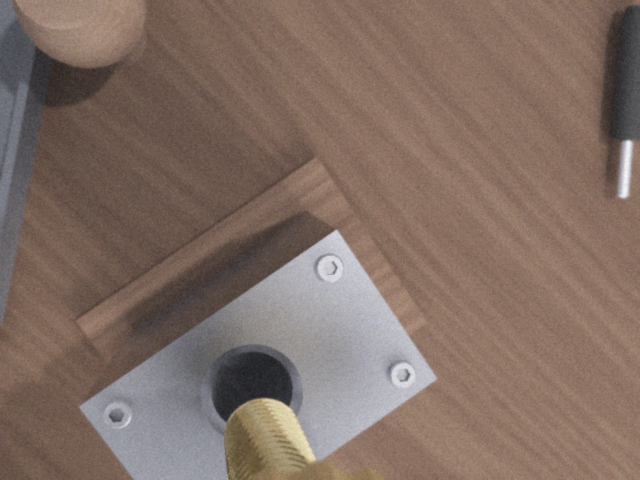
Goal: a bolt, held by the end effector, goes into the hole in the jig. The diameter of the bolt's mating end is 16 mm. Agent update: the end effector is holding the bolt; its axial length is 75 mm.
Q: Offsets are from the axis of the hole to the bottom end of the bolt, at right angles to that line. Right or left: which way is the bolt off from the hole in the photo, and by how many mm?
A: Right, 1.5 mm
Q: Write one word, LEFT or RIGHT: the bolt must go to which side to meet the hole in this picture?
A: LEFT
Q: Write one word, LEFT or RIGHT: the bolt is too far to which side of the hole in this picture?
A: RIGHT
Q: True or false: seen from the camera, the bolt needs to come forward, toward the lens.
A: True
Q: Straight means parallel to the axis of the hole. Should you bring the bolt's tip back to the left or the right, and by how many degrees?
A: The right, 4°
